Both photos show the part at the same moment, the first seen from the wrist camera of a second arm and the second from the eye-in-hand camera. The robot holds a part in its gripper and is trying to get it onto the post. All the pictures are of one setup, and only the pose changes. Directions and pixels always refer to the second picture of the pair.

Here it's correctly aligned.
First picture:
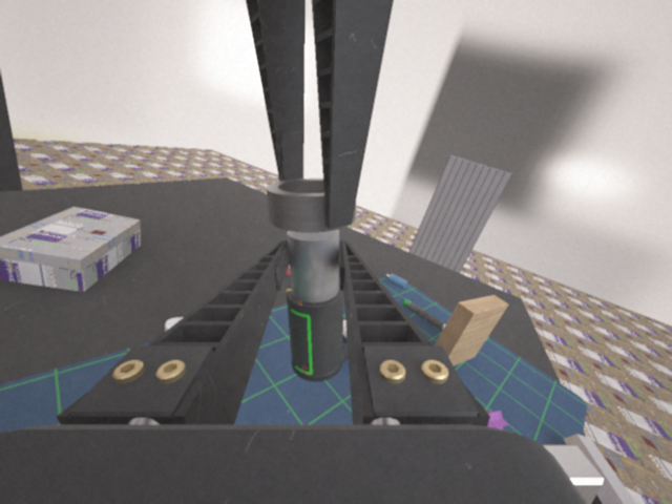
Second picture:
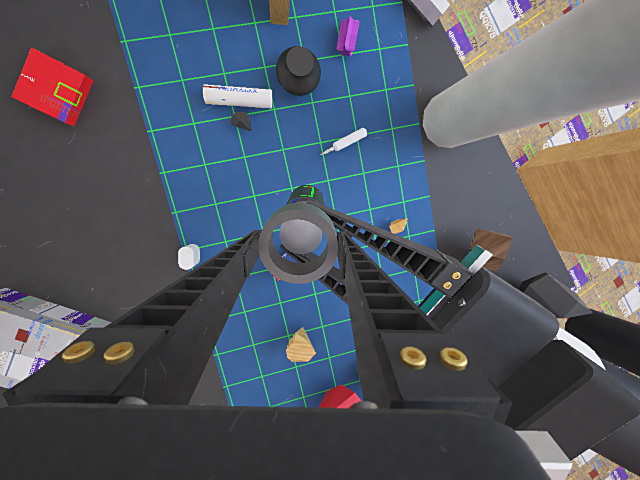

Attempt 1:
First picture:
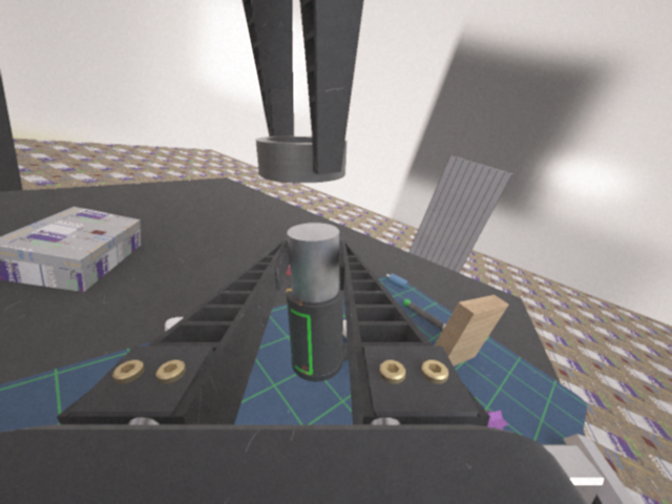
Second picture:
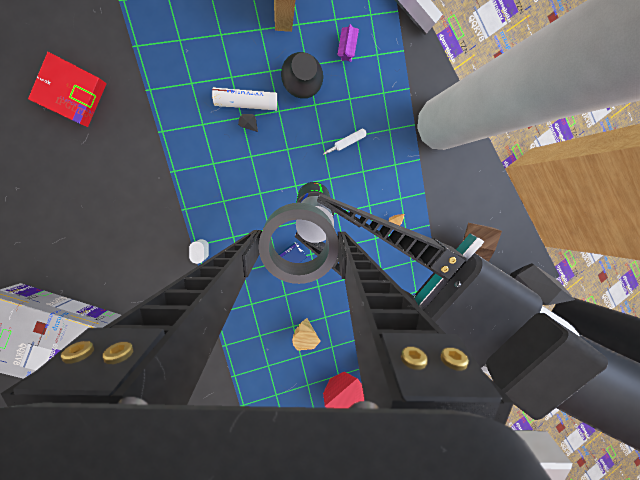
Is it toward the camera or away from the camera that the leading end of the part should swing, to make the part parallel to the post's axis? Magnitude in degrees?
Toward, 0.2°
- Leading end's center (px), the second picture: (299, 238)
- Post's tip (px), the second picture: (314, 224)

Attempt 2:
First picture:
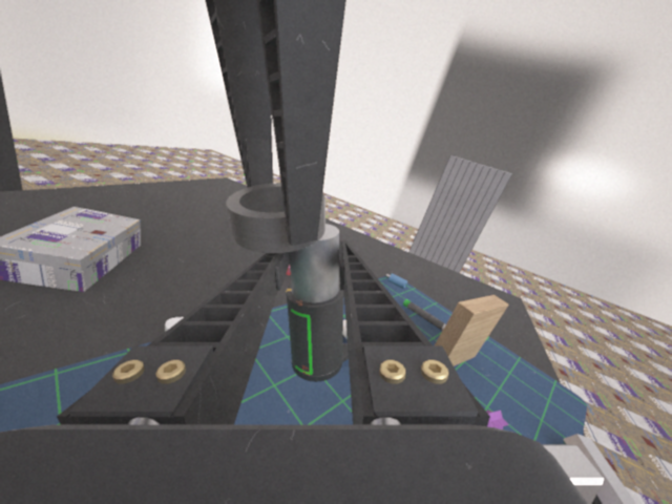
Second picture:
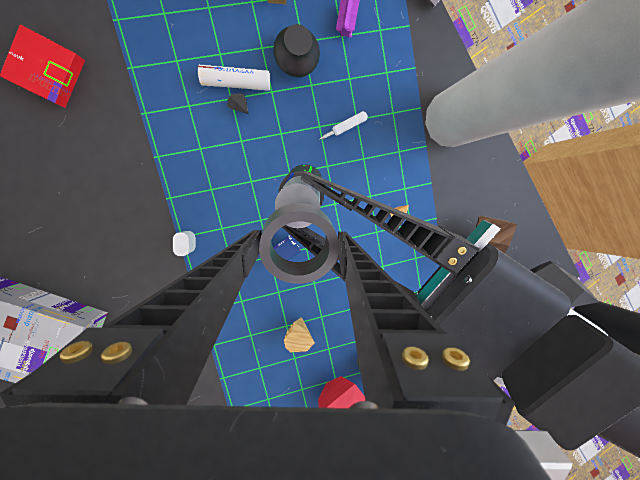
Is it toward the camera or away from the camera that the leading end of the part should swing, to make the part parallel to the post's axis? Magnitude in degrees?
Away, 1.6°
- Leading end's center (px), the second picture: (298, 238)
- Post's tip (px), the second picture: (297, 206)

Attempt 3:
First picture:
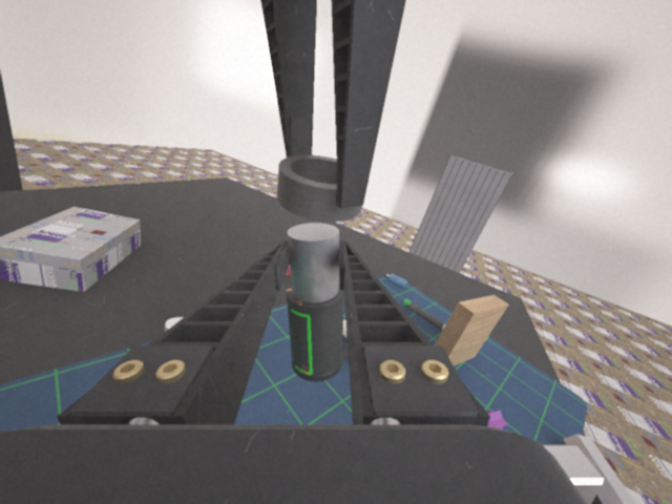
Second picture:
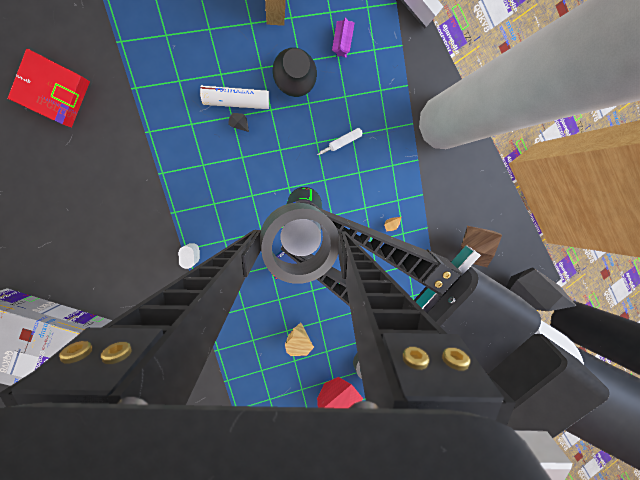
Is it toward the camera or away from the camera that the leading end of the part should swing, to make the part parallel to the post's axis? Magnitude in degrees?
Toward, 4.1°
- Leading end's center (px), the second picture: (296, 238)
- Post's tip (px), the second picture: (300, 237)

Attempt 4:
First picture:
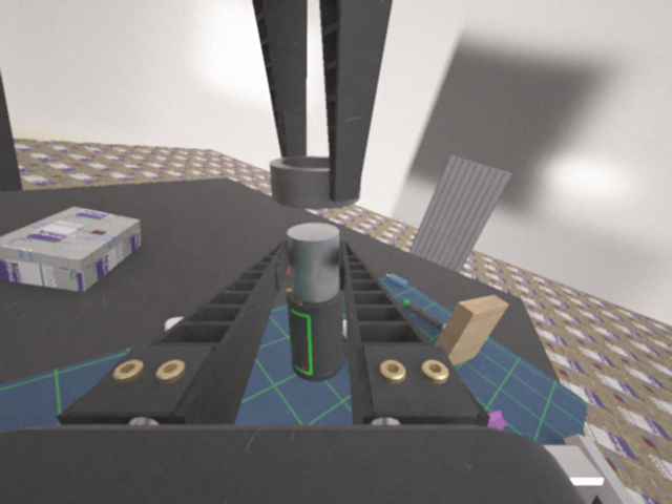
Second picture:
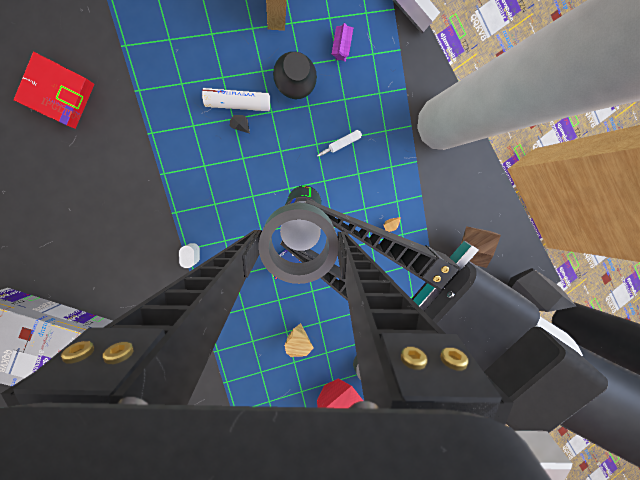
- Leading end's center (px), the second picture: (299, 238)
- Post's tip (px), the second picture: (300, 232)
